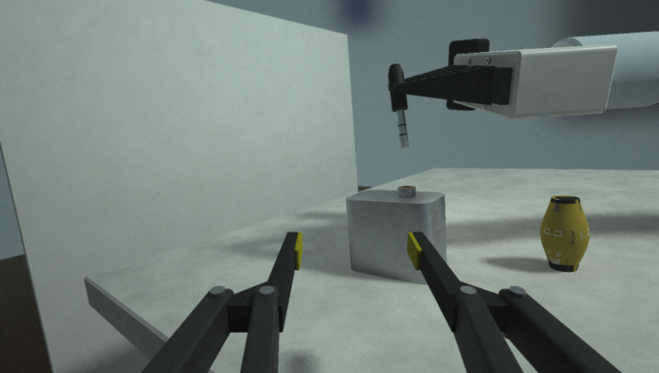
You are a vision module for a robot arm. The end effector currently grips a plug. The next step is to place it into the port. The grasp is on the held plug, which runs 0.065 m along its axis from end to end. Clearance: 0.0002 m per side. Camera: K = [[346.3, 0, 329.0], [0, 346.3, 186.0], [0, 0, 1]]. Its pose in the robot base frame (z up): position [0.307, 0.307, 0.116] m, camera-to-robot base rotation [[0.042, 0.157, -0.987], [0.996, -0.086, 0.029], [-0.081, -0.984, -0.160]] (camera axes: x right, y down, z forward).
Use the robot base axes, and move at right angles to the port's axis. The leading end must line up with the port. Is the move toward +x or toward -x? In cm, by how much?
Can't tell exactly from this view: probably between 0.90 cm -x and 0.20 cm +x. A closer look or another angle would help.
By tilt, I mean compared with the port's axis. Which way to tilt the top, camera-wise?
Toward the camera.
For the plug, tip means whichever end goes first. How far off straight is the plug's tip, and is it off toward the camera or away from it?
14°, toward the camera
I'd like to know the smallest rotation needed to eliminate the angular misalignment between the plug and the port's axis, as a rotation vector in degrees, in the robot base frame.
[-1, 15, 0]
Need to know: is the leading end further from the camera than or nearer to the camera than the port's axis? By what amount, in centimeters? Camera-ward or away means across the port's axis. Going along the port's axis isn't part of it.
Unclear from this view: probably between 0.80 cm nearer and 1.10 cm further. I'd look again from closer, or from another side.
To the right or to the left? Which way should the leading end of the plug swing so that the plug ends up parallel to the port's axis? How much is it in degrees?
4 deg left
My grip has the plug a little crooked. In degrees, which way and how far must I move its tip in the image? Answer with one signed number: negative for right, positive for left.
4°
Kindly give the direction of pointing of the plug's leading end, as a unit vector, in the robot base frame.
[0.26, 0.01, -0.97]
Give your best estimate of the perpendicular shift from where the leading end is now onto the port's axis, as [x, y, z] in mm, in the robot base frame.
[0.0, -0.1, 0.0]
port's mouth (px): [406, 187]
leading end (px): [404, 147]
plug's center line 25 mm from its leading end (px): [400, 115]
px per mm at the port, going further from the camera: 0.2
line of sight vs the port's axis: 80 deg
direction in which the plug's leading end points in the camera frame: [0.10, 0.99, -0.10]
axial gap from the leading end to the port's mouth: 3.08 cm
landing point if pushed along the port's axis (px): [406, 187]
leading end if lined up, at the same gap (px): [404, 147]
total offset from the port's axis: 0.01 cm
